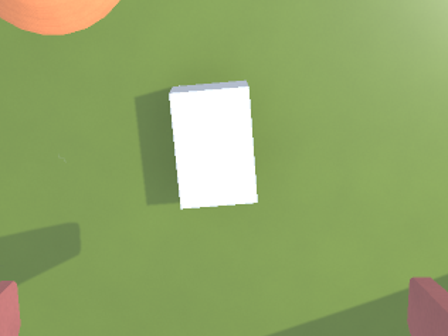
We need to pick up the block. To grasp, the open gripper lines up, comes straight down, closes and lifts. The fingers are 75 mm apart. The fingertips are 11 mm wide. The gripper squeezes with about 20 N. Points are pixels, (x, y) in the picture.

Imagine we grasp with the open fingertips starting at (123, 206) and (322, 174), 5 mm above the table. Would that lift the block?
Yes
